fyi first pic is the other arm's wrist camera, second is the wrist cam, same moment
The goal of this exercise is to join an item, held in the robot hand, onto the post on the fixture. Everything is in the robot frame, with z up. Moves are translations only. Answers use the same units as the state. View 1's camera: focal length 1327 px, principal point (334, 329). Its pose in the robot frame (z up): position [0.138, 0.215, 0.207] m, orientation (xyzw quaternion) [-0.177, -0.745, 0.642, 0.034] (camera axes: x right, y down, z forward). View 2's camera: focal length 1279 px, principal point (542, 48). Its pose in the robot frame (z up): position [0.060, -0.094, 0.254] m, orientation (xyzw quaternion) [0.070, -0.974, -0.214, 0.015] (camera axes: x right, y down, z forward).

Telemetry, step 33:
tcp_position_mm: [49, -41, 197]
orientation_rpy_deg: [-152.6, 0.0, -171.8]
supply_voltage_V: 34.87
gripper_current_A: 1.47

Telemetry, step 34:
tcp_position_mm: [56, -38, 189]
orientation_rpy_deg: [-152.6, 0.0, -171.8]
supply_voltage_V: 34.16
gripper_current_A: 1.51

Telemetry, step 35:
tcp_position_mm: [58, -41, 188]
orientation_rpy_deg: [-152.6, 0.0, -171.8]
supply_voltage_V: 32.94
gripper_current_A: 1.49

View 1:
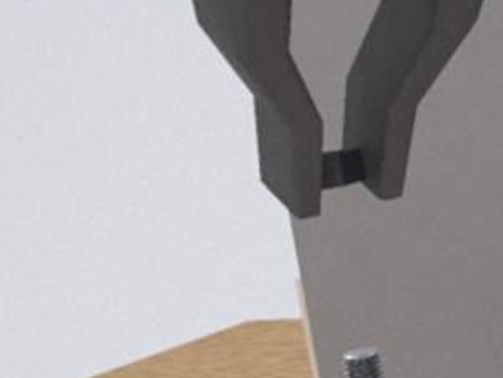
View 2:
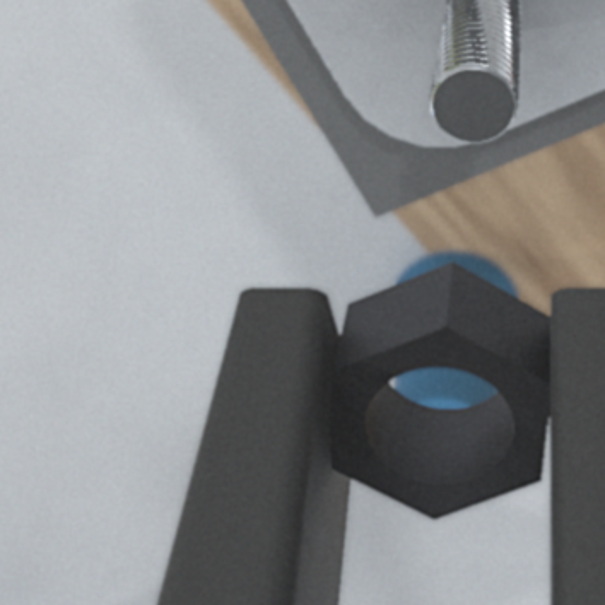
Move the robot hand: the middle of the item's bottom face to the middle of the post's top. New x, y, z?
[58, -41, 153]
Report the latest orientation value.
[-152.6, 0.0, -171.8]
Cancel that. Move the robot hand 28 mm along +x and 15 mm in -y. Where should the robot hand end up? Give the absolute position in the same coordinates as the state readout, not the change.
[86, -56, 188]
